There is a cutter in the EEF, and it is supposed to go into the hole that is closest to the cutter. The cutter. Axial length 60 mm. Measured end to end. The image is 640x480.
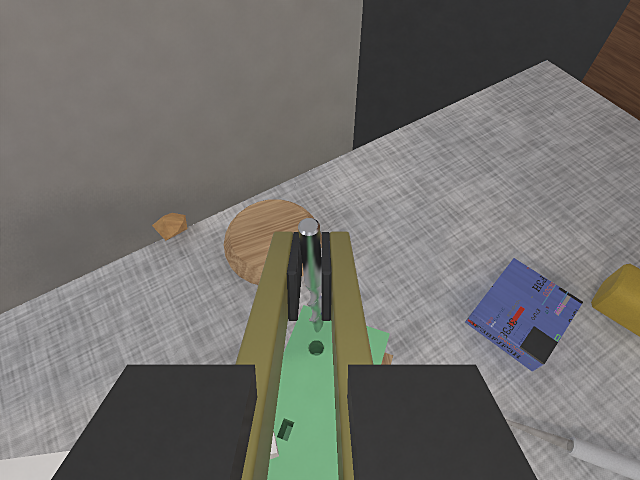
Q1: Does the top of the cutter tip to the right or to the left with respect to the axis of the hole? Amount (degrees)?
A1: 0 degrees
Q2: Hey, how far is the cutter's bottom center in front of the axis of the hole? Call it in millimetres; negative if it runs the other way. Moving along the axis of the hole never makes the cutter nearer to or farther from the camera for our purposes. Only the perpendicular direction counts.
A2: -5
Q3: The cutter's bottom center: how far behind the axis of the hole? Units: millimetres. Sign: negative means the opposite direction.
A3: 5
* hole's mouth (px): (316, 347)
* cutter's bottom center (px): (316, 325)
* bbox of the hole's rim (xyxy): [308, 340, 323, 355]
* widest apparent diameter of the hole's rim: 15 px
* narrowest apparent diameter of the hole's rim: 15 px
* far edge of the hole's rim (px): (315, 340)
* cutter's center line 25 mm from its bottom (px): (314, 294)
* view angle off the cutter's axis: 22 degrees
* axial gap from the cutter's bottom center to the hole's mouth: 8 mm
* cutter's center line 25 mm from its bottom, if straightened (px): (314, 295)
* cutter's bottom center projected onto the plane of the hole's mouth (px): (317, 334)
